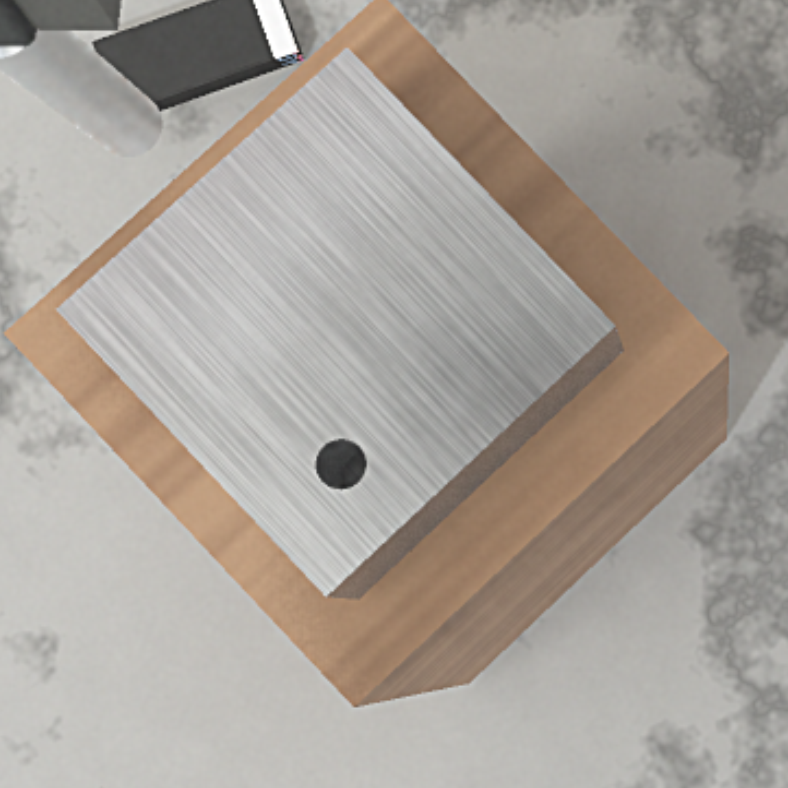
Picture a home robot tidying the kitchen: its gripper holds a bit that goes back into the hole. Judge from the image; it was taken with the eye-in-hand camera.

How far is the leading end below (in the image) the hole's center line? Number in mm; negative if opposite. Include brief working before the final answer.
Leading end at (131, 127), hole at (341, 464)
Gap along the axis ≈ 68.5 mm
Pushed straight in, it lands at (302, 273)
Its miss has a component of 190.6 px toward the top of the picture
Scale that way ≈ 6.59 px/mm
Offset = 190.6 / 6.59 = 28.9 mm
Final answer: -28.9

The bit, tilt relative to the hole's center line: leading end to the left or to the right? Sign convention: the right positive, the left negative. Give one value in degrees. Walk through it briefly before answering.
Leading end at (131, 127)
20 mm back along its center line: (47, 58)
If it were straight, that would be at (52, 58)
The difference has a component of 5.0 px to the left
At about 10.7 px/mm, that's 5.0 / 10.7 = 0.5 mm
Its tail end leans asin(0.5 / 20) = 1° that way, so its leading end points to the right
Final answer: 1
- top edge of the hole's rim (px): (341, 439)
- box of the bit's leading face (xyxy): [105, 101, 158, 152]
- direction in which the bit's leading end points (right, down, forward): [0.00, 0.09, 1.00]
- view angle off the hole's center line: 15 deg
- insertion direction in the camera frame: [-0.02, 0.09, 1.00]
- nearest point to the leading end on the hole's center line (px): (183, 394)
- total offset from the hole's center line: 29.6 mm
